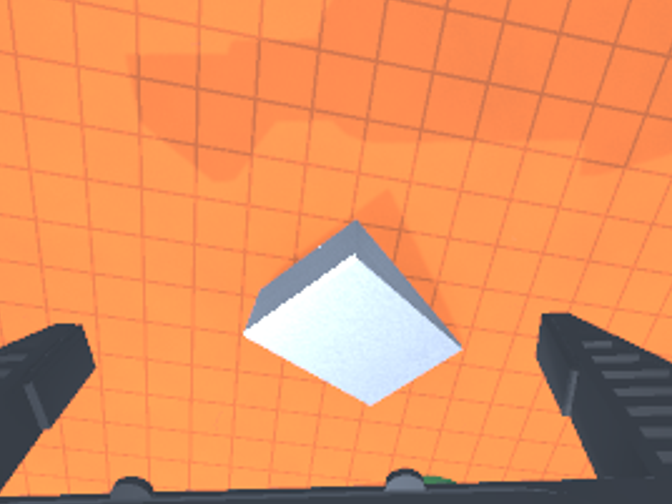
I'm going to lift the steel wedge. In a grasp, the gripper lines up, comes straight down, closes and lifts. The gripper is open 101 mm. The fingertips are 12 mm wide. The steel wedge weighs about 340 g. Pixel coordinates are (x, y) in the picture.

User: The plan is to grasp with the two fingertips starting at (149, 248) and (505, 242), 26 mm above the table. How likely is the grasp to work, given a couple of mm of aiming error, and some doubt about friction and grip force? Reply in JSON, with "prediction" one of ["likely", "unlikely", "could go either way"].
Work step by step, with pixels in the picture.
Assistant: Way in: clear.
The fingers overlap it by 2 mm from their tips.
They meet a corner or a slope.
That's too steep for friction to hold.
Answer: {"prediction": "unlikely"}
